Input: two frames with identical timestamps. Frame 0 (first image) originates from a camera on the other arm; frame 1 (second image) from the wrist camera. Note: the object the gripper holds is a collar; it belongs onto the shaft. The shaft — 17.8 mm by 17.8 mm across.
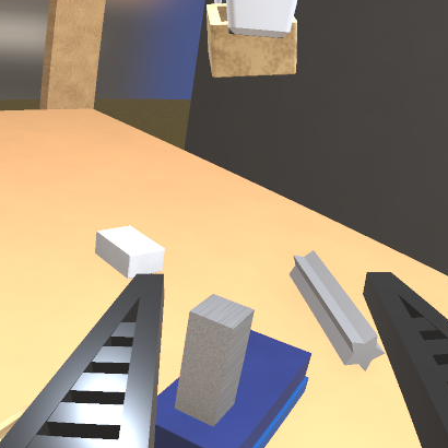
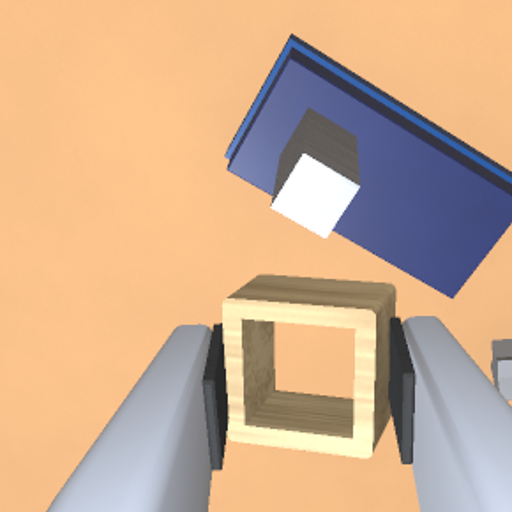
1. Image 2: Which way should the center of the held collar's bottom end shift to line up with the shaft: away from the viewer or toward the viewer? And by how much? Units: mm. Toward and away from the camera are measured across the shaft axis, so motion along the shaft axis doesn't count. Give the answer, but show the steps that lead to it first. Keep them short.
Image 2: leading end at (324, 346), shaft at (315, 197)
Image 1: leading end at (249, 61), shaft at (222, 310)
Let g be the gap along the axis, d the offset away from image 2's camera, and s the offset to the right in image 2
s ≈ 3.4 mm
In image 2 it looks 26.5 mm out along the axis: 0.35 g + 0.94 d - 0.02 s = 26.5
In image 1 it looks 78.6 mm out along the axis: 0.87 g + 0.06 d + 0.49 s = 78.6
Solving: g = 88.8 mm, d = -4.8 mm
Answer: Away, 4.8 mm

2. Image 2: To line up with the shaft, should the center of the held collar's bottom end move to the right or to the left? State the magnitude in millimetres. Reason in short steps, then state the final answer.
Leading end at (324, 346), shaft at (315, 197)
Gap along the axis ≈ 88.5 mm
Pushed straight on, it lands at (328, 181)
Its miss has a component of 12.4 px to the right
Scale that way ≈ 3.69 px/mm
Offset = 12.4 / 3.69 = 3.4 mm
Answer: Left, 3.4 mm

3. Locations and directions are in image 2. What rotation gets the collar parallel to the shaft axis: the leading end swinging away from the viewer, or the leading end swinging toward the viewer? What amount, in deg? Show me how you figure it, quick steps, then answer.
Leading end at (324, 346)
10 mm back along its center line: (308, 365)
If it were straight, that would be at (323, 376)
The difference has a component of 8.7 px toward the viewer
At about 4.95 px/mm, that's 8.7 / 4.95 = 1.8 mm
Its rear end leans asin(1.8 / 10) = 10° that way, so its leading end points away from the viewer
Answer: Toward, 10 degrees

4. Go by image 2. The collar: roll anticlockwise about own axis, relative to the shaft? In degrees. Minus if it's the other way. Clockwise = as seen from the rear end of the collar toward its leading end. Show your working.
Across its leading end, its midline runs from (257, 340) to (394, 353)
Matched to the shaft, that would run from (267, 305) to (381, 388)
So it's rolled about 33° anticlockwise
Answer: 33

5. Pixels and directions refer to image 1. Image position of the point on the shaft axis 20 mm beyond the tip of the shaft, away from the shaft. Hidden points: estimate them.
(231, 261)

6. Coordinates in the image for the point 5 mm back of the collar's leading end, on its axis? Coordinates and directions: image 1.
(249, 47)

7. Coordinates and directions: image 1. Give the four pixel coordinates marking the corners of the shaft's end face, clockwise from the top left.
(189, 311), (213, 293), (254, 309), (233, 328)

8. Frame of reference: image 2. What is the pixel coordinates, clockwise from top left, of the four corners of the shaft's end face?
(303, 153), (360, 186), (325, 238), (270, 207)

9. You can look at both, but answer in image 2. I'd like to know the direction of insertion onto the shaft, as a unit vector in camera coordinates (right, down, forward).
[0.04, -0.53, 0.85]

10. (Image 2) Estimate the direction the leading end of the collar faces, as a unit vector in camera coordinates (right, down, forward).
[0.29, -0.34, 0.89]

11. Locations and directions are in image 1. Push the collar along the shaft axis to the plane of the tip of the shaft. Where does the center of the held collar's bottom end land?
(210, 304)
